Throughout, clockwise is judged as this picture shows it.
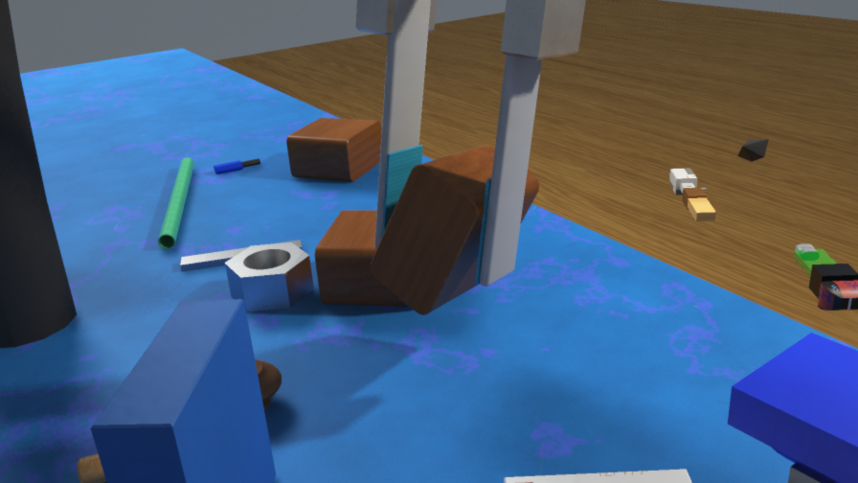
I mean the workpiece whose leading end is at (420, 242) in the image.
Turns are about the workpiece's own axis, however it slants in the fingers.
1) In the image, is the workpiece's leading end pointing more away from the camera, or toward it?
Toward
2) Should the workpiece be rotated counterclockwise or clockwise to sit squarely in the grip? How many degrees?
Counterclockwise, 21°
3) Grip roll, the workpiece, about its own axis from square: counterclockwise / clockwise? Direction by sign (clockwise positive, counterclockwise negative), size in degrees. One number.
21
